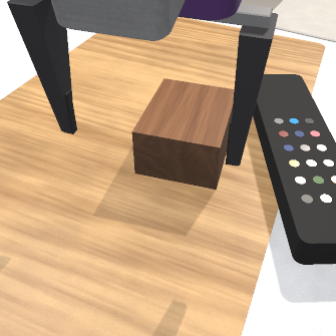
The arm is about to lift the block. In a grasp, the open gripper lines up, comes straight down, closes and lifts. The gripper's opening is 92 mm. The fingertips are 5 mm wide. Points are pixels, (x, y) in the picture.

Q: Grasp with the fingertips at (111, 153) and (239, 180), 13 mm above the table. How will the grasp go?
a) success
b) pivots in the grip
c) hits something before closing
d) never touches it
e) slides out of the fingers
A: a
